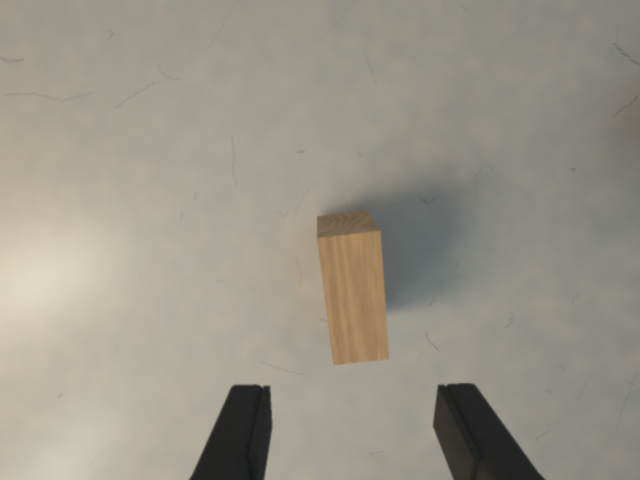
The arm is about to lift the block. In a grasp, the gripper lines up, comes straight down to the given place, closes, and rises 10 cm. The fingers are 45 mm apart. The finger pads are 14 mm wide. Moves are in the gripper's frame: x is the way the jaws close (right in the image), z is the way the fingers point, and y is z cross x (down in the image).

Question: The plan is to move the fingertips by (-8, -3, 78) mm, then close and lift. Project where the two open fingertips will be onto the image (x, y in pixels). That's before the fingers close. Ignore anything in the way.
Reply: (275, 279) and (366, 279)

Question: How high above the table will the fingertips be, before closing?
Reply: 3 mm

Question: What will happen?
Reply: A finger hits the block on the way in.
